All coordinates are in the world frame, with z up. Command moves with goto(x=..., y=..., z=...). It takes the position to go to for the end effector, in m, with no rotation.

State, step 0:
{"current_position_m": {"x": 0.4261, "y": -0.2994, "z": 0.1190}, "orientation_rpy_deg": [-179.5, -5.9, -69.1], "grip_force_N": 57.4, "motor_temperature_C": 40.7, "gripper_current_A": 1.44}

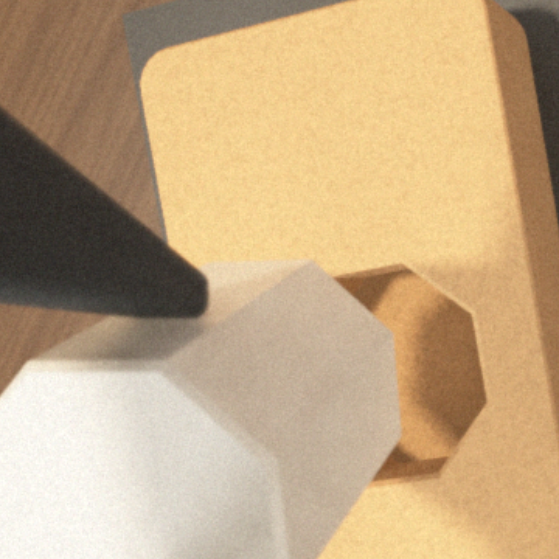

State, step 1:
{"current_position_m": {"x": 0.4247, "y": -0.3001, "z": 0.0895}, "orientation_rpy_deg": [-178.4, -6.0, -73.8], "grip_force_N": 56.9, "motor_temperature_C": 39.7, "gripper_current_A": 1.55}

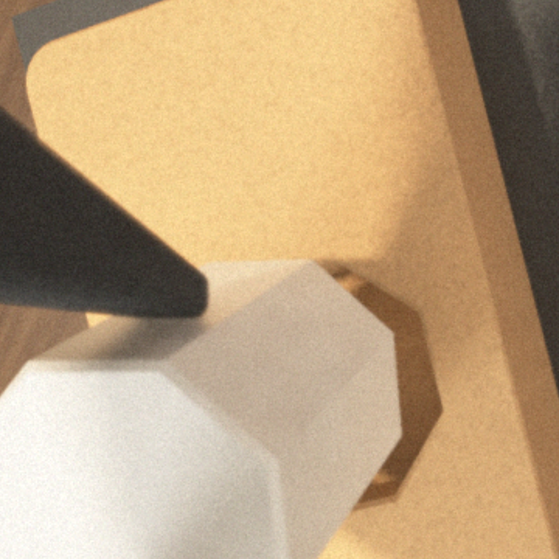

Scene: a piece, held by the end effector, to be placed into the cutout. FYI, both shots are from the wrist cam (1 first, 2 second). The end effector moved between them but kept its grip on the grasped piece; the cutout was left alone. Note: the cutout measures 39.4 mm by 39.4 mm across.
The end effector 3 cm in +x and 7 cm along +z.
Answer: goto(x=0.4547, y=-0.3001, z=0.1595)
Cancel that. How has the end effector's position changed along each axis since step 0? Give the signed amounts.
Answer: {"x": -0.0014, "y": -0.0007, "z": -0.0295}
